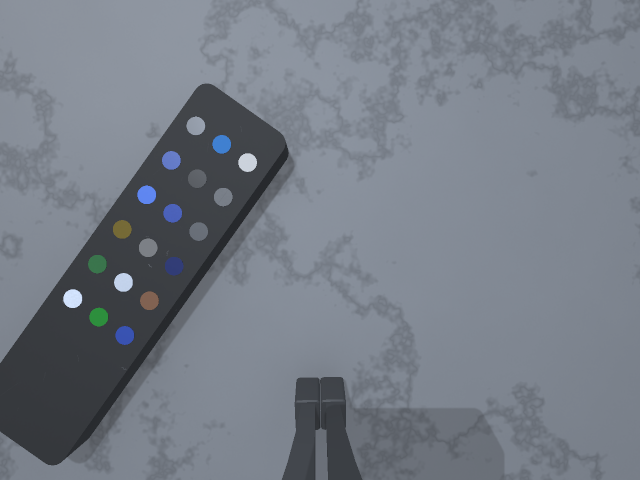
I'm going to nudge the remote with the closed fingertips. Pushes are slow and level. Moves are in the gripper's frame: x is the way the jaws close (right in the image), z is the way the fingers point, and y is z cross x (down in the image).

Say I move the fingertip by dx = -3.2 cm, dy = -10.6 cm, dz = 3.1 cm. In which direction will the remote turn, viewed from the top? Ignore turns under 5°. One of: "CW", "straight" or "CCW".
CCW
